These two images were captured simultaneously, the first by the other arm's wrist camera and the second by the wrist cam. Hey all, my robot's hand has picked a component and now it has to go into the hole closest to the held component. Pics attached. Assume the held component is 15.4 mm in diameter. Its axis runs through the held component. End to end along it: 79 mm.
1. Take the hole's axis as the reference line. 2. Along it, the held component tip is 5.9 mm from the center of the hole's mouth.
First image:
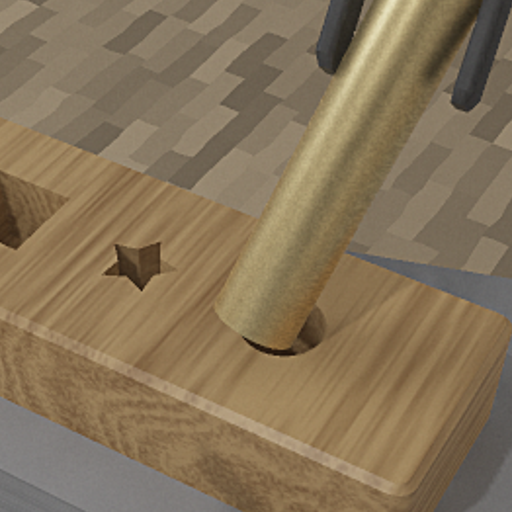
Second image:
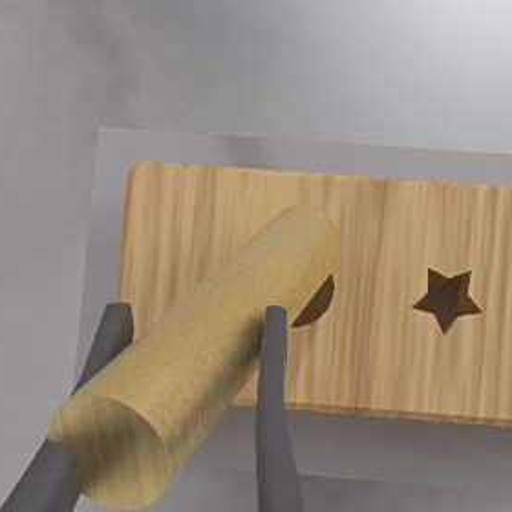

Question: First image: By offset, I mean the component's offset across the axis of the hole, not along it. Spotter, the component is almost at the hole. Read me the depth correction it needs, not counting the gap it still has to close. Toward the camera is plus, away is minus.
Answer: -6 mm
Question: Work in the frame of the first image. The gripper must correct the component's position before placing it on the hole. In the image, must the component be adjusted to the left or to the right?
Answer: To the right
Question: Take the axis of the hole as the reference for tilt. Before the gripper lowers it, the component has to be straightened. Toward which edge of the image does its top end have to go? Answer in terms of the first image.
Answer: Left
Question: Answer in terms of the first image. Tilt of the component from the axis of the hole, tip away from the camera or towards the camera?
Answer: towards
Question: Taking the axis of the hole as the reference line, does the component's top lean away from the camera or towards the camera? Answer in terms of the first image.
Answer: away
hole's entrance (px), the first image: (282, 324)
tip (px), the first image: (253, 324)
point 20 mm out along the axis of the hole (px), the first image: (287, 239)
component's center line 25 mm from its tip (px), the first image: (321, 199)
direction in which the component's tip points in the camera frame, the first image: [-0.46, 0.78, 0.44]
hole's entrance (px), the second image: (294, 287)
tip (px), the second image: (304, 243)
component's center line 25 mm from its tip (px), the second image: (262, 288)
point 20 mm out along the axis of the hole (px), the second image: (288, 270)
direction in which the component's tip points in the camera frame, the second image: [0.28, -0.43, 0.86]
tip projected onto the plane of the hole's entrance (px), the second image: (305, 249)
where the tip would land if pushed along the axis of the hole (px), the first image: (252, 347)
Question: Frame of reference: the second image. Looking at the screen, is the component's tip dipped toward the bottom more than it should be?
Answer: No
